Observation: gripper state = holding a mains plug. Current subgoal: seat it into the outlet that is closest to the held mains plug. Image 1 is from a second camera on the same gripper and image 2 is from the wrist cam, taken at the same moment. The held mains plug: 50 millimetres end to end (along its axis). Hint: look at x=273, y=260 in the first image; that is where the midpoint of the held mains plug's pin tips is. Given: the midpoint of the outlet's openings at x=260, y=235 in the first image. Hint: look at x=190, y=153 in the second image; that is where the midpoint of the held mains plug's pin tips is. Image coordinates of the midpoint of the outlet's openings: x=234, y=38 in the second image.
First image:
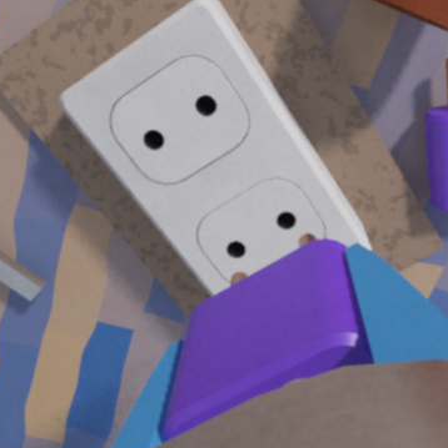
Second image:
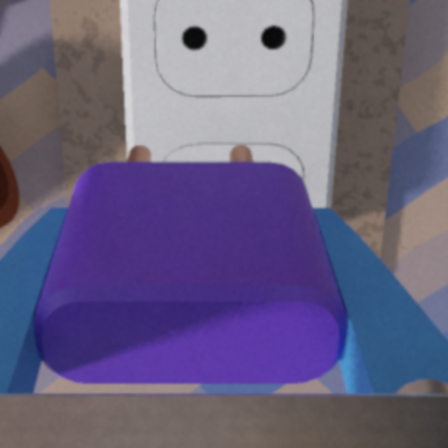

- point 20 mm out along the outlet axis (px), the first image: x=259, y=266
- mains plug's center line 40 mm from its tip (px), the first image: x=274, y=372
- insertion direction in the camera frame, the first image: [0.00, -0.37, 0.93]
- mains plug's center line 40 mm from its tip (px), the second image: x=190, y=291
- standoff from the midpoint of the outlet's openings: 41.6 mm
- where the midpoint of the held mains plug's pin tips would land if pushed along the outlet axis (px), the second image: x=190, y=75
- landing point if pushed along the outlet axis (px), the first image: x=272, y=195
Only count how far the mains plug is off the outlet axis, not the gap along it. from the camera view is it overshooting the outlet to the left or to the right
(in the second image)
to the left
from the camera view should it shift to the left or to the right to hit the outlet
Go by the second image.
to the right
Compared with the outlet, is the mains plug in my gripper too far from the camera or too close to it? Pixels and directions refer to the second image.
It's too far from the camera.
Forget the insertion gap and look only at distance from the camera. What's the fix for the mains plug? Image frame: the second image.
Move it toward the camera.
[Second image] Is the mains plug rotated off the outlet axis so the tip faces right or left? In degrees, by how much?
0°
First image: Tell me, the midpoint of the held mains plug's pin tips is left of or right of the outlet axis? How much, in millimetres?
right, 3.5 mm
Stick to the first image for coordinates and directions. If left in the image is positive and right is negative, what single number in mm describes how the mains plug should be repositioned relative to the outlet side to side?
+3.5 mm
